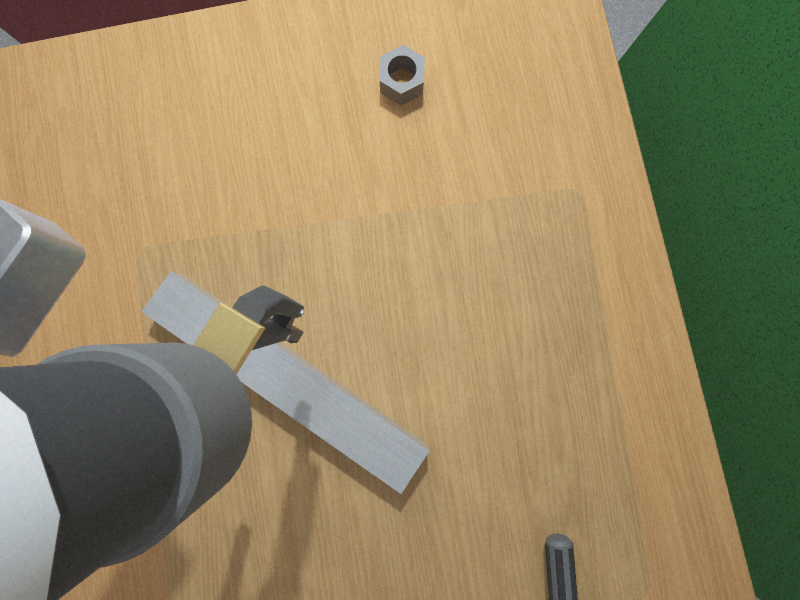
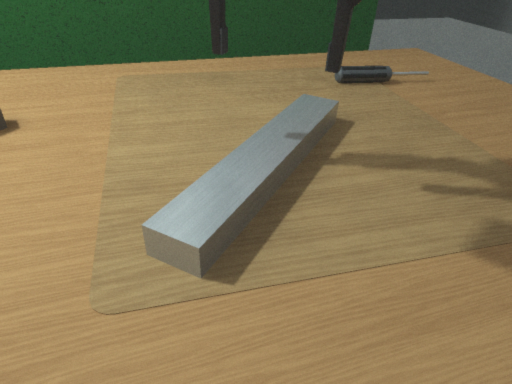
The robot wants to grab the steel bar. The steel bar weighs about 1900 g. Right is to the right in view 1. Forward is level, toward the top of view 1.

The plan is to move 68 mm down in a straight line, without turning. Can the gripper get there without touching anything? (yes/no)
yes
